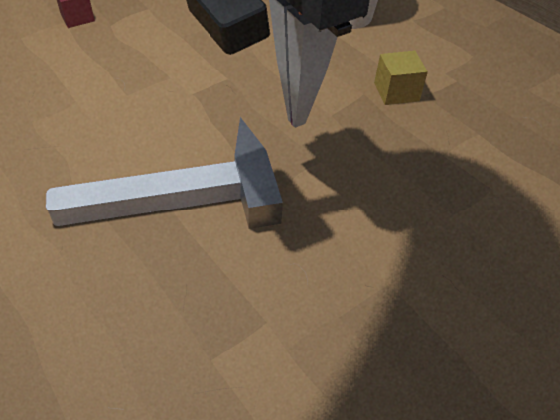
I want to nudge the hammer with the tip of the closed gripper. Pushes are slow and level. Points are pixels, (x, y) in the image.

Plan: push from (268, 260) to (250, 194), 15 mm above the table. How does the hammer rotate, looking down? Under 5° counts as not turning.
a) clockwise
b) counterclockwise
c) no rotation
c

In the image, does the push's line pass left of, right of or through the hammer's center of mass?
Through it

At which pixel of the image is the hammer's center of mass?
(245, 179)

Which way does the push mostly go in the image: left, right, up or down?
up
